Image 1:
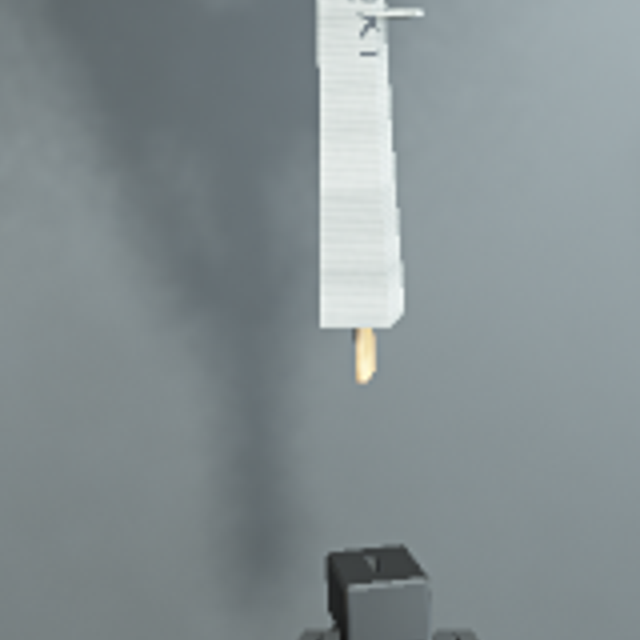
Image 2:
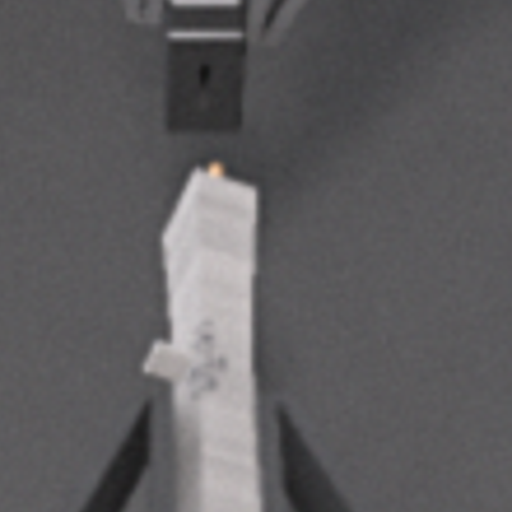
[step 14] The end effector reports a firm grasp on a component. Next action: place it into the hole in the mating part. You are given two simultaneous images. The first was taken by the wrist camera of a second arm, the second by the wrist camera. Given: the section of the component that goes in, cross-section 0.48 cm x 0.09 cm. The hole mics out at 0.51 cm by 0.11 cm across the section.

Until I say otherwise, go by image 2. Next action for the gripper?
Roll the component 20.5° counterclockwise, as seen from its tail end. Then slide it straight in.
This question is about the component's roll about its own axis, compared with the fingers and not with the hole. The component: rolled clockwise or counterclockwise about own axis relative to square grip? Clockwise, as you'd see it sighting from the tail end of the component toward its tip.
clockwise
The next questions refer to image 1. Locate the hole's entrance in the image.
(376, 564)
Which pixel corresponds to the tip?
(365, 376)
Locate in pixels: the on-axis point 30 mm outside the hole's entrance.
(358, 239)
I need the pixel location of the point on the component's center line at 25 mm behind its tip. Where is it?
(354, 82)
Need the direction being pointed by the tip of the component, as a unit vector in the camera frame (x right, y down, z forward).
[0.05, 0.91, 0.41]
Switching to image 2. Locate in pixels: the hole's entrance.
(204, 85)
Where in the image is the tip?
(208, 183)
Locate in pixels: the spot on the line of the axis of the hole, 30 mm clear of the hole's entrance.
(211, 258)
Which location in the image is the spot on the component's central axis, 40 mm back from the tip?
(214, 451)
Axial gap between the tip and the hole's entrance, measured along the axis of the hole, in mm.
18 mm
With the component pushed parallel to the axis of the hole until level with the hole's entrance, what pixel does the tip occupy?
(205, 85)
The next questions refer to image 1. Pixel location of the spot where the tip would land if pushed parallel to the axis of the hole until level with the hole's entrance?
(375, 564)
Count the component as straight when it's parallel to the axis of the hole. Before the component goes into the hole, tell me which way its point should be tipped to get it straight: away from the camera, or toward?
Toward
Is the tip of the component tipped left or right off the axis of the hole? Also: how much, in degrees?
left, 0.9°
